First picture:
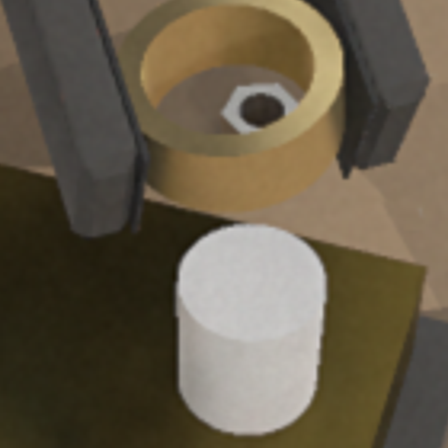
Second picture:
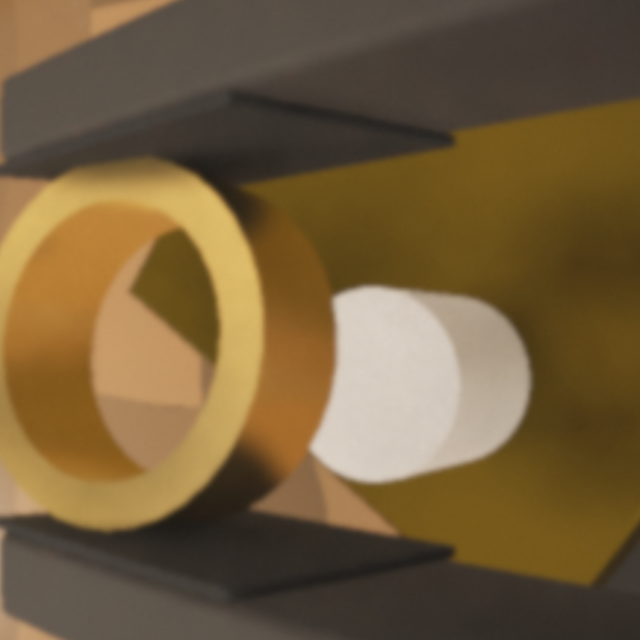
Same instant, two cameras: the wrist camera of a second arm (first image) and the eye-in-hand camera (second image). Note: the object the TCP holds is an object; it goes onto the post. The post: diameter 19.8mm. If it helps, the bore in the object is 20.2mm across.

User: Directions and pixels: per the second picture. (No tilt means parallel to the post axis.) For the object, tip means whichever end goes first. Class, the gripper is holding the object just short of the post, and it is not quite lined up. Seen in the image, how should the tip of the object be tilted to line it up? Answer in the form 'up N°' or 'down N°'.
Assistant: up 5°

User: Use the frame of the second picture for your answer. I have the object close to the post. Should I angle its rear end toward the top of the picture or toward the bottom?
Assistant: Bottom
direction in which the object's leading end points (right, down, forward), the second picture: [0.68, 0.09, 0.73]
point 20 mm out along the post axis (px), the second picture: (265,391)
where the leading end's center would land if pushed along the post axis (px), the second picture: (370,351)
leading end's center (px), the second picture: (189,352)
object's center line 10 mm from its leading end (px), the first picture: (228,69)
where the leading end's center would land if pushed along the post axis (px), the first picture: (227,287)
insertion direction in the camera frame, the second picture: [0.69, 0.00, 0.73]
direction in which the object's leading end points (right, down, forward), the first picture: [0.08, 0.51, 0.86]
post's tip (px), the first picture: (251,281)
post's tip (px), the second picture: (370,384)
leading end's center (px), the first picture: (233,127)
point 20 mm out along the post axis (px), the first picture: (256,182)

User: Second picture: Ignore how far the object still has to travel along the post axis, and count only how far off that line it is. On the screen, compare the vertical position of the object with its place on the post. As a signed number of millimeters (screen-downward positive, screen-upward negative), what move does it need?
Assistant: +3.4 mm

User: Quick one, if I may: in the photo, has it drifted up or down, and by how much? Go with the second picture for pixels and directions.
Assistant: Up, 3.4 mm
